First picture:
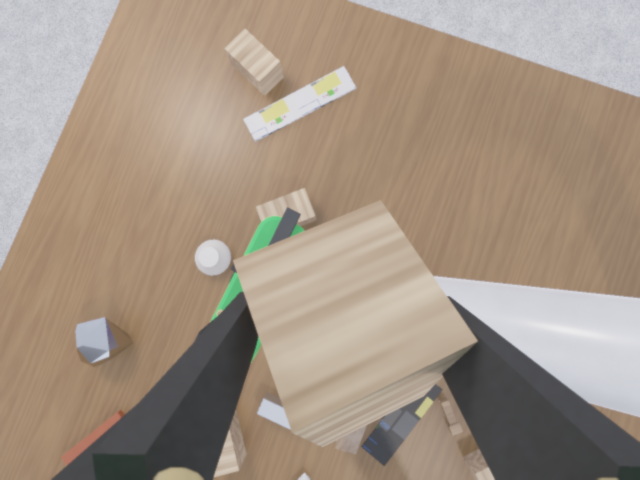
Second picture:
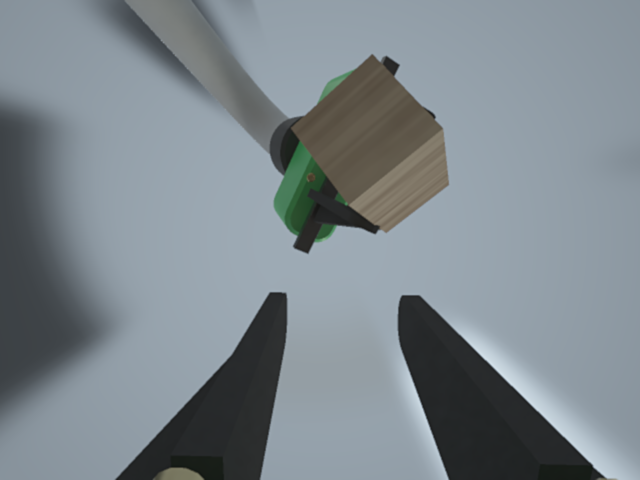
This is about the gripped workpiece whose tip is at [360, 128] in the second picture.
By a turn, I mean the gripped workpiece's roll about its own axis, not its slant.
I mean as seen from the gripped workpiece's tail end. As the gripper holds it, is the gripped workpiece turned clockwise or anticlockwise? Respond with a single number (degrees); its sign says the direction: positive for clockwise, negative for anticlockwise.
-25

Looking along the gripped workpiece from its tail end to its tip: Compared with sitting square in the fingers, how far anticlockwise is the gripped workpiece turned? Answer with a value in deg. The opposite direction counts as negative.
+25

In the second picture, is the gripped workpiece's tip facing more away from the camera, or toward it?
Toward

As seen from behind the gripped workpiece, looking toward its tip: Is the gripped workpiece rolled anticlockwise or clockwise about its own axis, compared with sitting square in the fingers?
Anticlockwise
